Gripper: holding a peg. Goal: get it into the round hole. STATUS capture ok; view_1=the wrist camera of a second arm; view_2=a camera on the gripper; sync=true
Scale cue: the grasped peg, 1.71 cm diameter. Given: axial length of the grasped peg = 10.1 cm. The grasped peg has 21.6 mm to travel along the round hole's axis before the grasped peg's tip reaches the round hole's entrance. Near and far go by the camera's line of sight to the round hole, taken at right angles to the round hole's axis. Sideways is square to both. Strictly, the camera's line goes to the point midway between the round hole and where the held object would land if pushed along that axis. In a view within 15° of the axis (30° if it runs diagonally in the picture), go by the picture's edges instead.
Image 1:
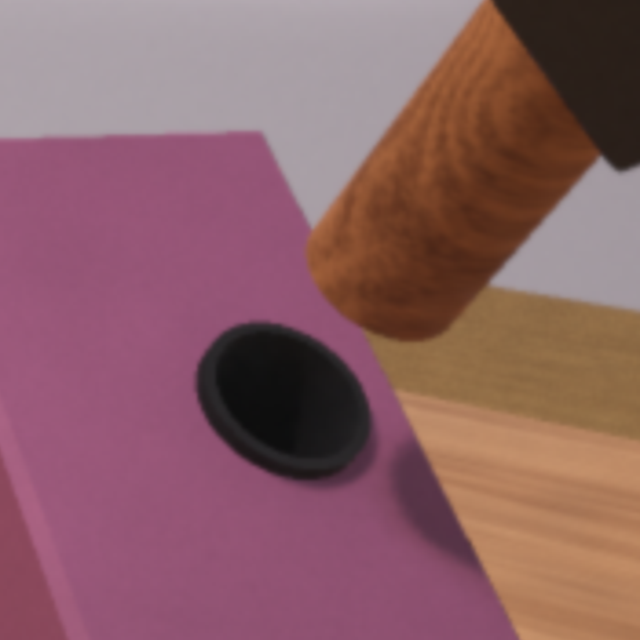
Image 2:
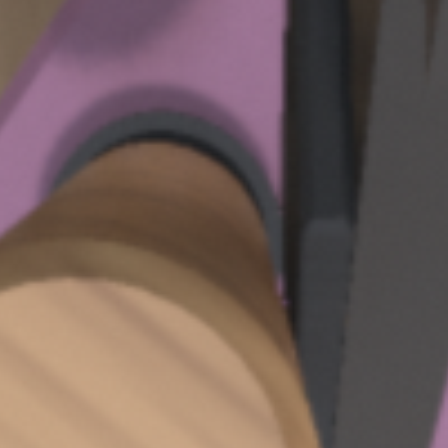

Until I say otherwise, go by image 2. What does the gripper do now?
It's lined up and straight, so guide it straight in.
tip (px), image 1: (377, 282)
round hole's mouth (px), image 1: (287, 393)
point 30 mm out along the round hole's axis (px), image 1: (416, 234)
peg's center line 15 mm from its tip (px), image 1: (448, 194)
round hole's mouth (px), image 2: (162, 246)
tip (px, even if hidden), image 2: (155, 269)
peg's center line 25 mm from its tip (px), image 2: (145, 300)
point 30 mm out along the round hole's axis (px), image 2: (152, 278)
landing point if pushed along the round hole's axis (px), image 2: (162, 247)
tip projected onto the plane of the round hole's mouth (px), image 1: (287, 393)
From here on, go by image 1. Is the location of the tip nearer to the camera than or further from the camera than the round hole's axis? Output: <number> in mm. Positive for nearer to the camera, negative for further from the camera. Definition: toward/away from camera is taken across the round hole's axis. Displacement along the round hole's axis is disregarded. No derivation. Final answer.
0
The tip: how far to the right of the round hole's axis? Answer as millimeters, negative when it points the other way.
0
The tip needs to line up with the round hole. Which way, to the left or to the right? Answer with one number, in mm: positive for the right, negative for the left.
0
